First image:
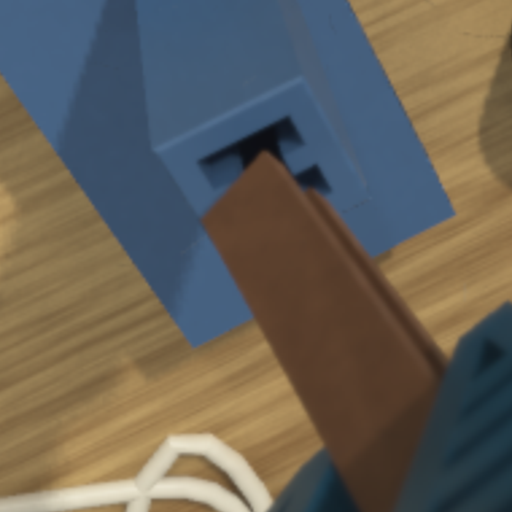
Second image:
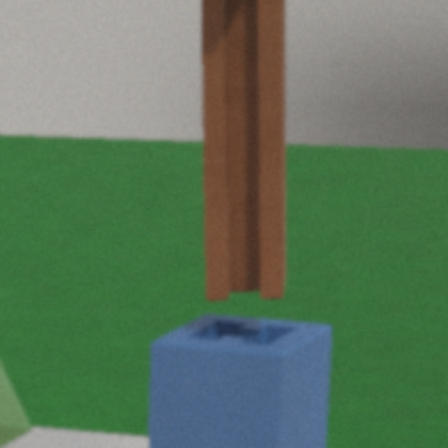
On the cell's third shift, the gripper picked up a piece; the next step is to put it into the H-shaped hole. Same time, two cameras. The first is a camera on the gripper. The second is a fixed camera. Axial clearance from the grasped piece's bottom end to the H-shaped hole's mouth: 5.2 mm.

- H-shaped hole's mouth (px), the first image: [265, 176]
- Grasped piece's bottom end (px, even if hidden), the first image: [264, 208]
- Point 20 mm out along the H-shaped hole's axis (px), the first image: [293, 288]
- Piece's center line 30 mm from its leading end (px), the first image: [366, 364]
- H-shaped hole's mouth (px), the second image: [242, 332]
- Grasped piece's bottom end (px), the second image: [246, 287]
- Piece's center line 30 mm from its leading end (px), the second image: [243, 41]
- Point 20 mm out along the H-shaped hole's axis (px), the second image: [249, 165]
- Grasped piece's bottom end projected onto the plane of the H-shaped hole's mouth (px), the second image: [244, 330]
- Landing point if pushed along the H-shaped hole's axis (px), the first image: [257, 181]

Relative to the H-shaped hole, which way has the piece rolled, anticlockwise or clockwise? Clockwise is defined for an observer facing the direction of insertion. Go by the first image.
Anticlockwise

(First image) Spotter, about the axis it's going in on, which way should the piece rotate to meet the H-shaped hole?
Clockwise

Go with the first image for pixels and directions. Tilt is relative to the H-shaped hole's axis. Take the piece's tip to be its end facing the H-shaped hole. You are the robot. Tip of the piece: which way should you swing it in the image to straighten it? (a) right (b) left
a

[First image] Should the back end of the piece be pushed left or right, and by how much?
Left, 9.4°

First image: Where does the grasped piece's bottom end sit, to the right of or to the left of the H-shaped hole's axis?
Left

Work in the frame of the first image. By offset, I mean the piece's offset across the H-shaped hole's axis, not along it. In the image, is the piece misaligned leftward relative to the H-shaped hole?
Yes

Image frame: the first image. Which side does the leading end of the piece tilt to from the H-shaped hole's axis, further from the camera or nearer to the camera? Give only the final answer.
Further

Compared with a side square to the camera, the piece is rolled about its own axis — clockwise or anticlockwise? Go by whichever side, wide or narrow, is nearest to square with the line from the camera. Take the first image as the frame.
Anticlockwise

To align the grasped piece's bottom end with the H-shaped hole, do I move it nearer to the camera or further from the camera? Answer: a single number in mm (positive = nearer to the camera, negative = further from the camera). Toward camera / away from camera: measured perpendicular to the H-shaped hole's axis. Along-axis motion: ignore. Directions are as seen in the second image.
+0.9

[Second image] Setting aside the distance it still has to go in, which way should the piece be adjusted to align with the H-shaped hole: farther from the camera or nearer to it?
Nearer
